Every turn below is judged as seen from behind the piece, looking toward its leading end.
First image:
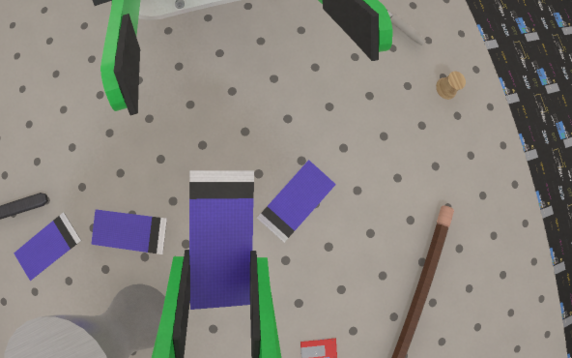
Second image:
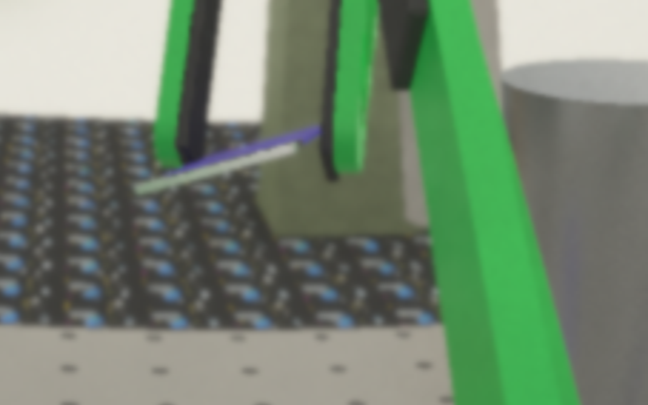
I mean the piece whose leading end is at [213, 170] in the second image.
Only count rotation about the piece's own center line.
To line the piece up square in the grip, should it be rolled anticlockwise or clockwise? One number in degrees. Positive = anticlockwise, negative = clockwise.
17
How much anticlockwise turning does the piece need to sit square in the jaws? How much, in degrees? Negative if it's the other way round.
17
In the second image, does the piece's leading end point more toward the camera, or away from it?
toward
